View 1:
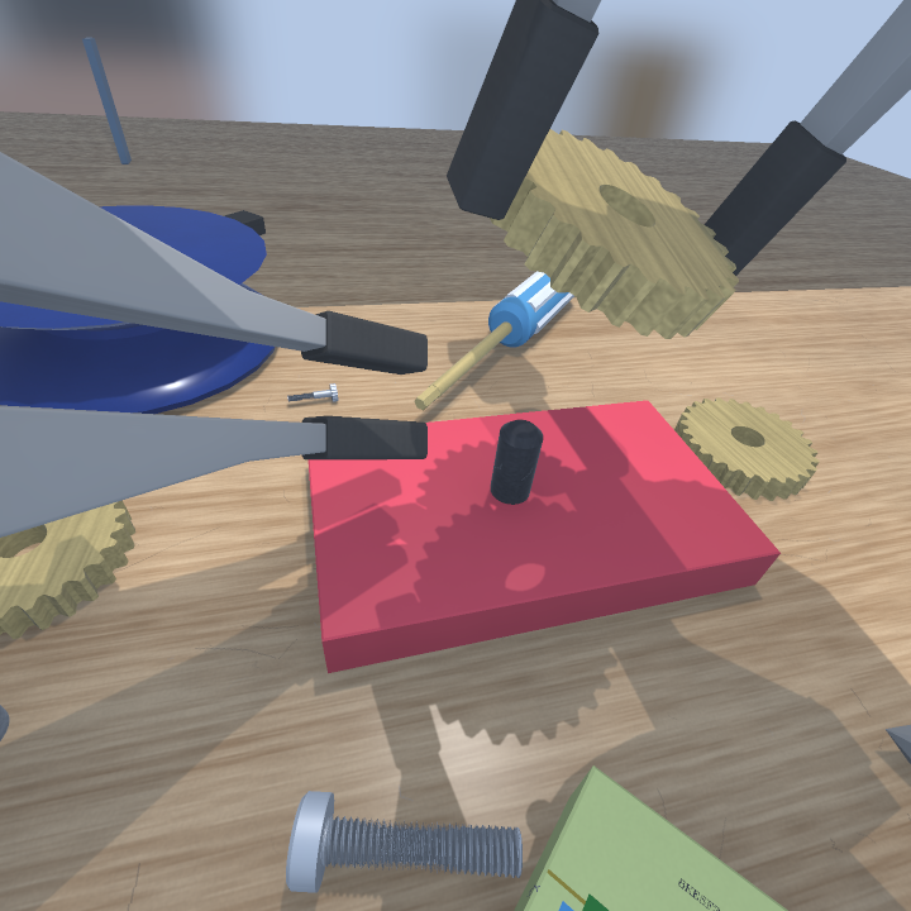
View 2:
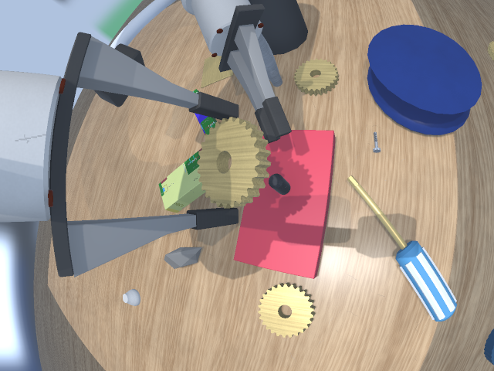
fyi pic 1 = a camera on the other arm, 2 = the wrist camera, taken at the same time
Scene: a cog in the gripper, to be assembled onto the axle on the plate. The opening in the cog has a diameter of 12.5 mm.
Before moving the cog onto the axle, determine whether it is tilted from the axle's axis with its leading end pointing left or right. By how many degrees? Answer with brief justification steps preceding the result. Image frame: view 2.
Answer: Leading end at (235, 163)
10 mm back along its center line: (222, 162)
If it were straight, that would be at (226, 157)
The difference has a component of 4.7 px left
At about 1.61 px/mm, that's 4.7 / 1.61 = 2.9 mm
Its tail end leans asin(2.9 / 10) = 17° that way, so its leading end points right
Final answer: right, 17°
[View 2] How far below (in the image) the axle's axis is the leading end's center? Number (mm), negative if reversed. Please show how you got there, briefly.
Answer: Leading end at (235, 163), axle at (274, 180)
Gap along the axis ≈ 50.2 mm
Pushed straight on, it lands at (267, 186)
Its miss has a component of 5.0 px toward the bottom of the picture
Scale that way ≈ 1.25 px/mm
Offset = 5.0 / 1.25 = 4.0 mm
Final answer: 4.0
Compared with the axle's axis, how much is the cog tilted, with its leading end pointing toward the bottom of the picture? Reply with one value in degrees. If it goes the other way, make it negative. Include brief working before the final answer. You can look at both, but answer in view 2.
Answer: Leading end at (235, 163)
10 mm back along its center line: (222, 162)
If it were straight, that would be at (226, 157)
The difference has a component of 3.6 px toward the bottom of the picture
At about 1.7 px/mm, that's 3.6 / 1.7 = 2.1 mm
Its tail end leans asin(2.1 / 10) = 12° that way, so its leading end points toward the top of the picture
Final answer: -12
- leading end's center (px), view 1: (598, 247)
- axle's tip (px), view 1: (522, 428)
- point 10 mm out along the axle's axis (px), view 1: (529, 398)
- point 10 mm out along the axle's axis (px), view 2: (270, 176)
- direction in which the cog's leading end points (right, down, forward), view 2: [0.66, 0.00, 0.75]
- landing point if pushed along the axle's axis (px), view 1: (548, 439)
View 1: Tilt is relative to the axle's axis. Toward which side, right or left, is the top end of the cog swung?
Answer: right
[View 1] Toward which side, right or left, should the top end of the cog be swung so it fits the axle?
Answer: left
